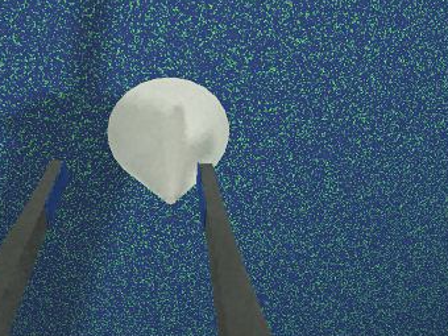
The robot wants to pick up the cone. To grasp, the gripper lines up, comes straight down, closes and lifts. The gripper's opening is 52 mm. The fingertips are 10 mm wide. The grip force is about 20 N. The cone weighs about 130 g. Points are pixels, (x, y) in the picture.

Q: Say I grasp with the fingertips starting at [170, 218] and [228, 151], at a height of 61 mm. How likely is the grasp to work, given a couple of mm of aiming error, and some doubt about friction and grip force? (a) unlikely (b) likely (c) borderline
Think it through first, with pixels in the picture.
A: Way in: clear.
The fingers overlap it by 3 mm from their tips.
They only catch its edge, so the first finger pushes it aside.
Answer: a
